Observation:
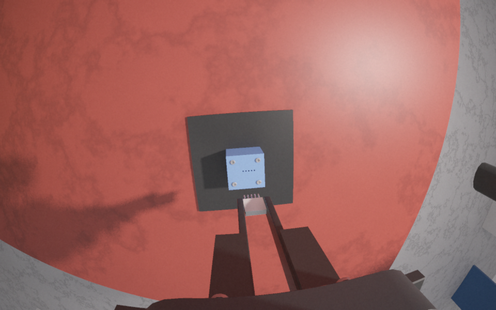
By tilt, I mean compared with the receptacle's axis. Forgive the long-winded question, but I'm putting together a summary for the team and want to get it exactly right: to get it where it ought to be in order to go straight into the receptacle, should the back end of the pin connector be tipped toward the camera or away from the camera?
Toward
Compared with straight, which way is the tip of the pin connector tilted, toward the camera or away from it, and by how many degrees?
Toward the camera, 5°
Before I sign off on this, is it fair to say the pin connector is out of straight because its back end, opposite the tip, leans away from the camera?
Yes
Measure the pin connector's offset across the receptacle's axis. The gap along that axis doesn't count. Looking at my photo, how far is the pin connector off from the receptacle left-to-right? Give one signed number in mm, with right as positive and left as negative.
-3.1 mm
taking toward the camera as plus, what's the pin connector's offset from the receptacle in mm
-2.9 mm
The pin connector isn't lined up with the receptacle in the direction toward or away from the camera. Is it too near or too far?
Too far
